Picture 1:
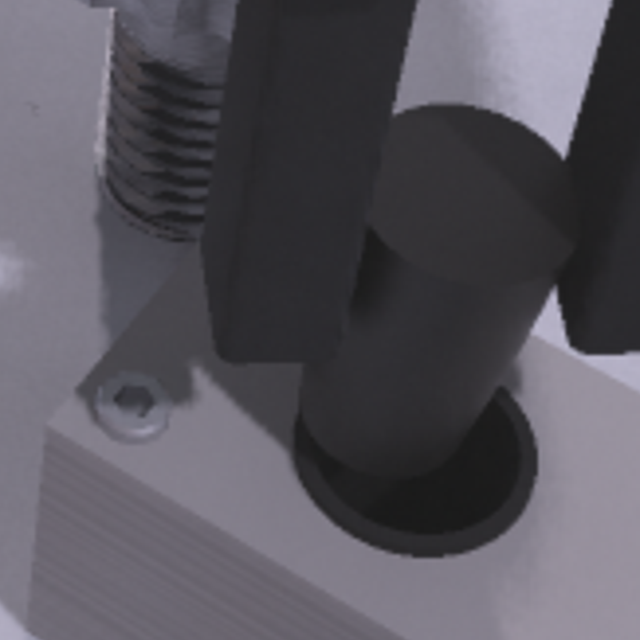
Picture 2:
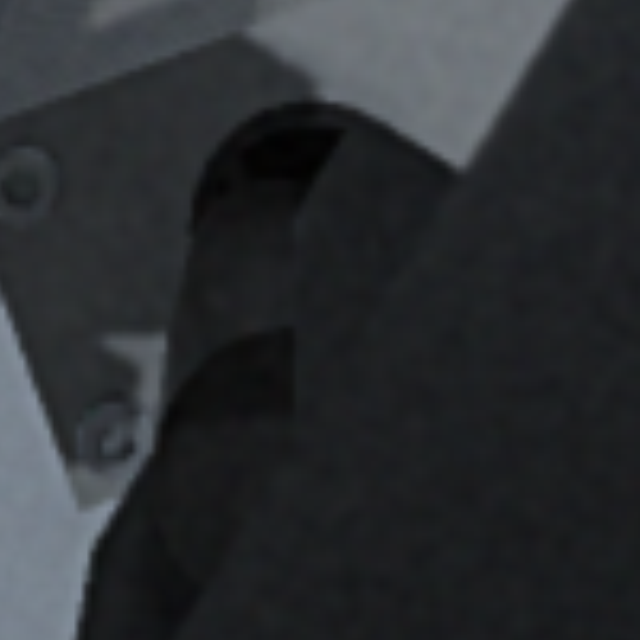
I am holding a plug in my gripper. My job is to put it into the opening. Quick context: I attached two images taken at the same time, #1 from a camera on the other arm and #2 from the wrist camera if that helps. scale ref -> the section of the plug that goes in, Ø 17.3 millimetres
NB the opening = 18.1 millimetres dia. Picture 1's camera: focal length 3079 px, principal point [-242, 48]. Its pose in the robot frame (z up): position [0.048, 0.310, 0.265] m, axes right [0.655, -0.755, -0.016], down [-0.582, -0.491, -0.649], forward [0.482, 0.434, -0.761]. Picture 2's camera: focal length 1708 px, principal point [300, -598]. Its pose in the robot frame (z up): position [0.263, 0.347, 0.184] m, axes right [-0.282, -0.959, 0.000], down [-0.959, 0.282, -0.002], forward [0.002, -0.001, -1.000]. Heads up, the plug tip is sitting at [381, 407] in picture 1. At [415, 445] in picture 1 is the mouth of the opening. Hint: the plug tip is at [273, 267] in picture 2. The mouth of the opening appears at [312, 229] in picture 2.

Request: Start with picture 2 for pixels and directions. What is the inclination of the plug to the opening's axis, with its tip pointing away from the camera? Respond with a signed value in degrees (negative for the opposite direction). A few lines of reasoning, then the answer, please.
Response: Tip at [273, 267]
20 mm back along its center line: [283, 388]
If it were straight, that would be at [269, 408]
The difference has a component of 19.4 px closer to the camera
At about 13.93 px/mm, that's 19.4 / 13.93 = 1.4 mm
Its tail end leans asin(1.4 / 20) = 4° that way, so its tip points farther from the camera
So: 4
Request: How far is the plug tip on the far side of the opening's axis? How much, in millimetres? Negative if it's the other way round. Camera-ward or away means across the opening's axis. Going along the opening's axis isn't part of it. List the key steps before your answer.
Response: Picture 2: tip at [273, 267], opening at [312, 229]
Picture 1: tip at [381, 407], opening at [415, 445]
Let g be the gap along the axis, d the offset away from picture 2's camera, and s the offset to the right in picture 2
s ≈ -3.3 mm
In picture 2 it looks 2.8 mm out along the axis: 0.43 g + 0.9 d + 0.02 s = 2.8
In picture 1 it looks 2.4 mm out along the axis: 0.57 g - 0.65 d - 0.51 s = 2.4
Solving: g = 3.2 mm, d = 1.7 mm
So: 1.7
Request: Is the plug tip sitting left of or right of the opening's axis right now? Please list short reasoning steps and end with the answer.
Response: Tip at [273, 267], opening at [312, 229]
Gap along the axis ≈ 3.2 mm
Pushed straight in, it lands at [274, 248]
Its miss has a component of 38.6 px left
Scale that way ≈ 11.71 px/mm
Offset = 38.6 / 11.71 = 3.3 mm
So: left
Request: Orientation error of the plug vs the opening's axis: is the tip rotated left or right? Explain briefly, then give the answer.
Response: Tip at [273, 267]
20 mm back along its center line: [283, 388]
If it were straight, that would be at [269, 408]
The difference has a component of 14.2 px right
At about 13.91 px/mm, that's 14.2 / 13.91 = 1.0 mm
Its tail end leans asin(1.0 / 20) = 3° that way, so its tip points left
So: left
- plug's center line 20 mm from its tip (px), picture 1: [436, 272]
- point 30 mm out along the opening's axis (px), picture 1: [470, 239]
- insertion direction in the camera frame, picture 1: [0.02, 0.65, 0.76]
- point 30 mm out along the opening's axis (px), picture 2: [315, 443]
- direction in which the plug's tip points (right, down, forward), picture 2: [-0.05, 0.07, 1.00]
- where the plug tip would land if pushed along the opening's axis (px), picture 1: [376, 427]
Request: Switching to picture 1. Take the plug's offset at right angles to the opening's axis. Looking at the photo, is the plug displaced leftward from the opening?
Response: Yes
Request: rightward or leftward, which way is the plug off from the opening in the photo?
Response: leftward
